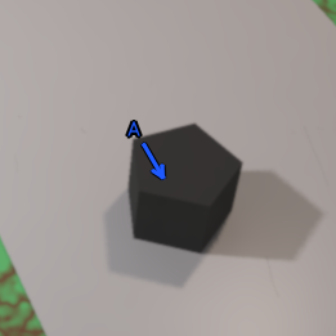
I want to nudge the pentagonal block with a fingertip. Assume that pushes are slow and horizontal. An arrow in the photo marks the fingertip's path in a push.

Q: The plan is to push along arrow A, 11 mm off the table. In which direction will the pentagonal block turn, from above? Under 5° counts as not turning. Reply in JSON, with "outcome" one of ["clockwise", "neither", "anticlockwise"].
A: {"outcome": "neither"}
